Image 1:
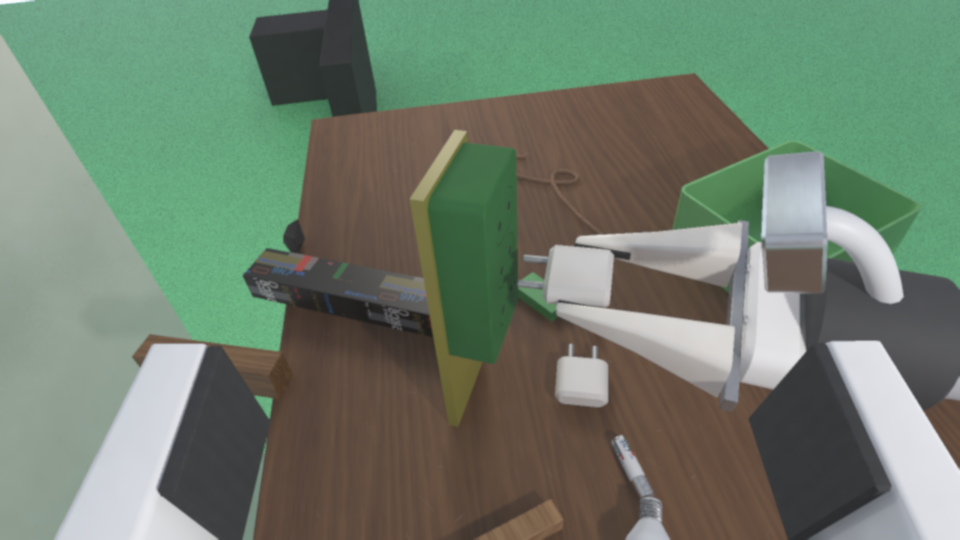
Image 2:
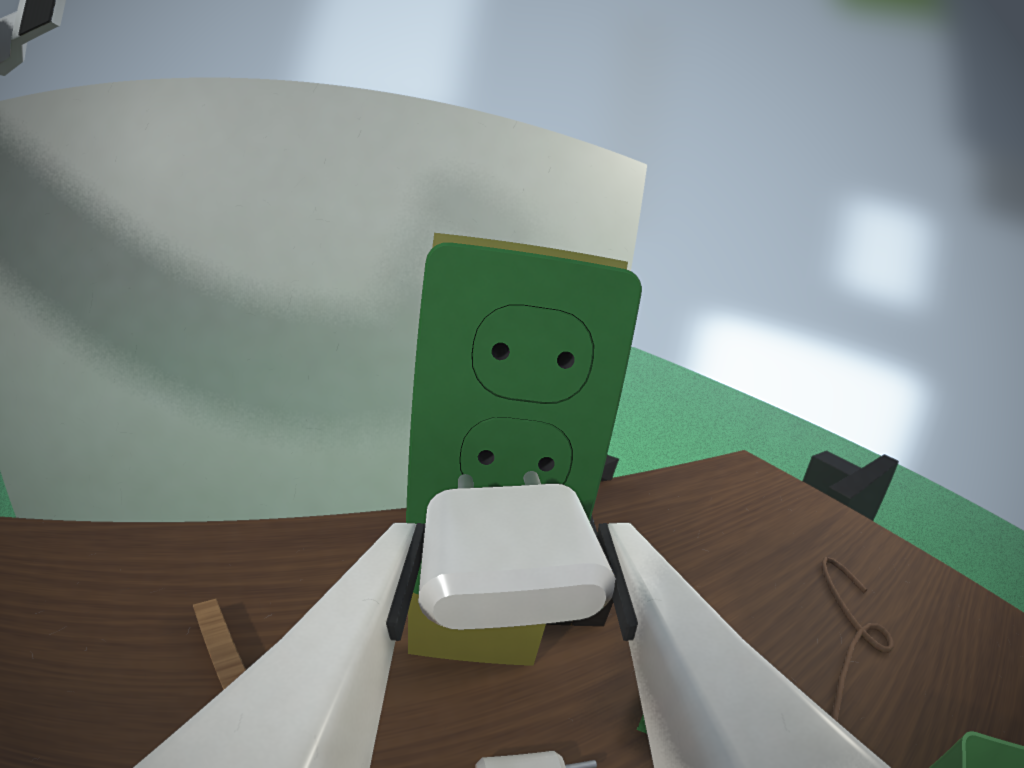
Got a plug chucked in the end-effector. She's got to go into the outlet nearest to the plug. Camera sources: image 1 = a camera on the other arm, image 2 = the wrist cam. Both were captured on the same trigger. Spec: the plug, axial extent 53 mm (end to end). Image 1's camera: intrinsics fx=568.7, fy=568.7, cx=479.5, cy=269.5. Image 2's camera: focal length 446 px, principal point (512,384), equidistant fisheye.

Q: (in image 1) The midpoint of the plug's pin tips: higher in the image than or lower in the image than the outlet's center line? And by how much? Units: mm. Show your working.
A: Tip at (520,270), outlet at (505,260)
Gap along the axis ≈ 10.5 mm
Pushed straight in, it lands at (503,267)
Its miss has a component of 7.8 px down in the image
Scale that way ≈ 1.67 px/mm
Offset = 7.8 / 1.67 = 4.7 mm
Answer: Lower, 4.7 mm

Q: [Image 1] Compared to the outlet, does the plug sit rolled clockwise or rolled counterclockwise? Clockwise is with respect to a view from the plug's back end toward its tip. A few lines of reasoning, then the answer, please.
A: Across its tip, its midline runs from (517,286) to (523,255)
Matched to the outlet, that would run from (517,284) to (523,257)
So it's rolled about 8° counterclockwise
Answer: Counterclockwise

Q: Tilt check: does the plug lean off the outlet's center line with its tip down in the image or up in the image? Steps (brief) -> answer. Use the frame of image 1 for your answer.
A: Tip at (520,270)
50 mm back along its center line: (606,279)
If it were straight, that would be at (605,285)
The difference has a component of 5.9 px up in the image
At about 1.75 px/mm, that's 5.9 / 1.75 = 3.4 mm
Its back end leans asin(3.4 / 50) = 4° that way, so its tip points down in the image
Answer: Down

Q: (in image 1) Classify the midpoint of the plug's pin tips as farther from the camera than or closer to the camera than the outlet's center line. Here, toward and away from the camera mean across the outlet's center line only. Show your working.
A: Image 1: tip at (520,270), outlet at (505,260)
Image 2: tip at (498,478), outlet at (516,461)
Let g be the gap along the axis, d the offset away from image 1's camera, and s the offset downward in image 1
s ≈ 4.7 mm
In image 1 it looks 9.5 mm out along the axis: 0.98 g + 0.21 d = 9.5
In image 2 it looks 4.7 mm out along the axis: 0.46 g + 0.74 d + 0.49 s = 4.7
Solving: g = 10.4 mm, d = -3.2 mm
Answer: Closer

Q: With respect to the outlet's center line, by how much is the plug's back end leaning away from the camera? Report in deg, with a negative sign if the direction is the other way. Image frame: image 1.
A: 3

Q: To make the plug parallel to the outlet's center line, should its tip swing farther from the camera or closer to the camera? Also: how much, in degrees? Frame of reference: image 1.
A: Farther, 3°

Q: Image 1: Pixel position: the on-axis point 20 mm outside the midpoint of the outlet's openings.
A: (538,265)

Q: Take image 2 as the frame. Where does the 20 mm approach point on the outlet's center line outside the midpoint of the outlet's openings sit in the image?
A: (519,494)

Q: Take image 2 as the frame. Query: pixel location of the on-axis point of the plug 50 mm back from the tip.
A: (519,599)

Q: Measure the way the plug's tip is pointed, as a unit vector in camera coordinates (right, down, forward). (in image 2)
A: [-0.11, -0.29, 0.95]

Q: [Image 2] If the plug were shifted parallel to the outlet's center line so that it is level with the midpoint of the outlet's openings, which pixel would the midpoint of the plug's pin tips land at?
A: (498,462)
